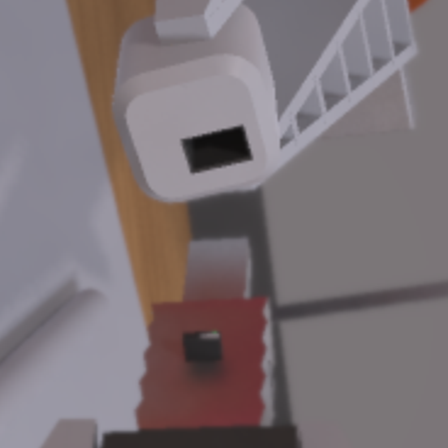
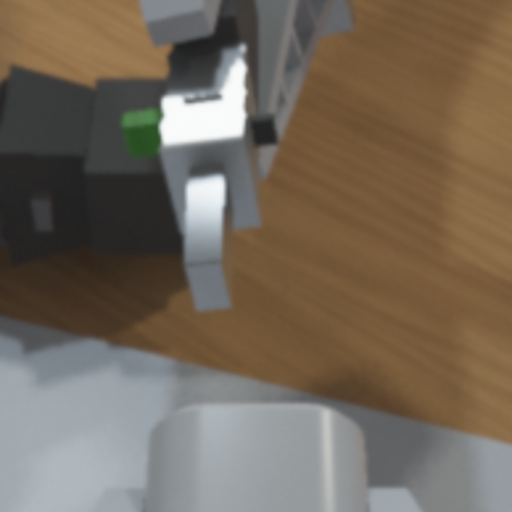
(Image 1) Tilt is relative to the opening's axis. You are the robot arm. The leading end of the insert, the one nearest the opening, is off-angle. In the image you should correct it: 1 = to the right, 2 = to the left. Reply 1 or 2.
2
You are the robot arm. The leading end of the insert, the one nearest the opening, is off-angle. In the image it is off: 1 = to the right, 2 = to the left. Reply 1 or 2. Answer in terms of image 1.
1
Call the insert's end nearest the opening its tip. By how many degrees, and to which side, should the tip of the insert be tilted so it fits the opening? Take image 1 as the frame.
3.1° to the left
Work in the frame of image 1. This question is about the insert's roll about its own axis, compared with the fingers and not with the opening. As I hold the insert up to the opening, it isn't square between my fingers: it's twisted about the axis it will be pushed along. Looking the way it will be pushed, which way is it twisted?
Counterclockwise
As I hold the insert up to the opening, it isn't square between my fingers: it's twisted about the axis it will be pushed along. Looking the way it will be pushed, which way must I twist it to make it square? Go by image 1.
Clockwise
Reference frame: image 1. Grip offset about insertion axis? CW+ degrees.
-6.9°
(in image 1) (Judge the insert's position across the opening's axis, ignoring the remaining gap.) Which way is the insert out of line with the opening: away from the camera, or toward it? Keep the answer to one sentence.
It is out of line away from the camera.
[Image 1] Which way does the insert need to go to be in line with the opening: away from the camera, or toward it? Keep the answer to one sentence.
It needs to go toward the camera.
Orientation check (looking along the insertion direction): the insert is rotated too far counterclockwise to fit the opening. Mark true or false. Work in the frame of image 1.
False
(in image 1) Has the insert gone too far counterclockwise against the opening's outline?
No
